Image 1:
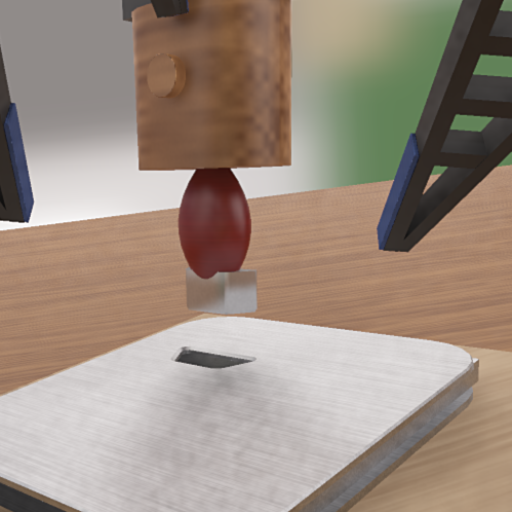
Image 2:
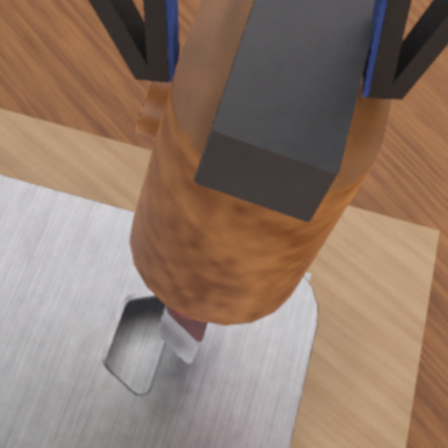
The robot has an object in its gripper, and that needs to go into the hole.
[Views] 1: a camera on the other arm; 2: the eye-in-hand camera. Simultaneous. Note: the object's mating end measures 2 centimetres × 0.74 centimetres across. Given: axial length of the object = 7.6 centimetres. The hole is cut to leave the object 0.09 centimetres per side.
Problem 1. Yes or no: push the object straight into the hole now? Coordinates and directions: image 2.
No. Swing the object's top 6 deg left, pivoting on its tip. Shift the object 7.5 mm left and 1.1 mm toward the camera. Then slide it straight in.
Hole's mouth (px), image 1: (207, 357)
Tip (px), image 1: (215, 309)
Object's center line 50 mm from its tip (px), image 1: (211, 89)
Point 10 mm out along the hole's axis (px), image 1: (203, 317)
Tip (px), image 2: (185, 311)
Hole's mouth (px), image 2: (139, 335)
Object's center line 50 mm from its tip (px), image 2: (256, 149)
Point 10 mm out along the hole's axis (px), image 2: (142, 310)
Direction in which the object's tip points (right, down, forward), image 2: [-0.25, 0.49, 0.83]
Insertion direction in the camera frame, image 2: [-0.14, 0.53, 0.84]
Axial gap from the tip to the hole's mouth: 9.6 mm
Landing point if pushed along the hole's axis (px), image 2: (180, 335)
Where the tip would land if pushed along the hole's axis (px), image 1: (219, 347)
